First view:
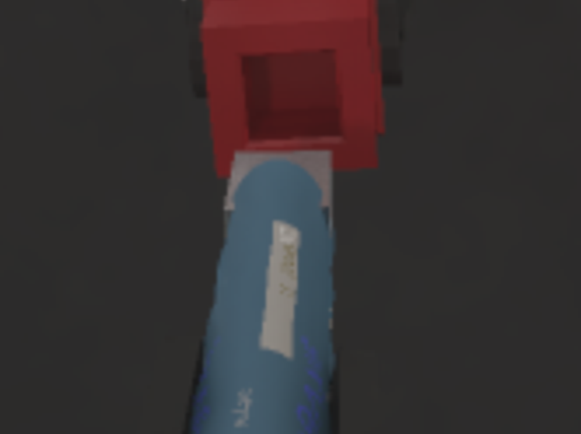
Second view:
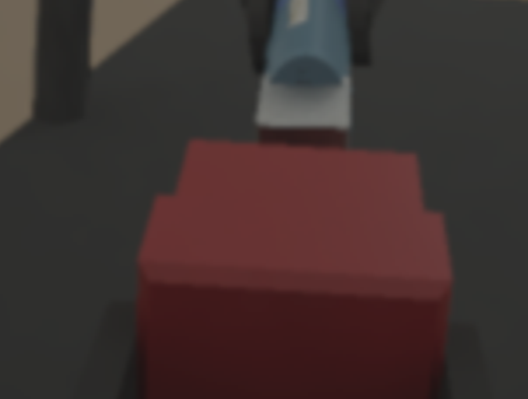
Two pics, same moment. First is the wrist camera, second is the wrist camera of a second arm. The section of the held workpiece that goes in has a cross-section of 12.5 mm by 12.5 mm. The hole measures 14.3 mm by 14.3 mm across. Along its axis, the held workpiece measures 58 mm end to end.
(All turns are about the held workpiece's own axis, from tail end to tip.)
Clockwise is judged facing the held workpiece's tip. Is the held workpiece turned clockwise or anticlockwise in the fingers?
clockwise
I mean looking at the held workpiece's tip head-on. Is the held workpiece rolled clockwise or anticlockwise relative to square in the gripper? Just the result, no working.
clockwise
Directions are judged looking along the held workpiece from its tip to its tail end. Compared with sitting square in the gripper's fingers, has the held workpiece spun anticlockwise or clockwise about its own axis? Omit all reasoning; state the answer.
clockwise
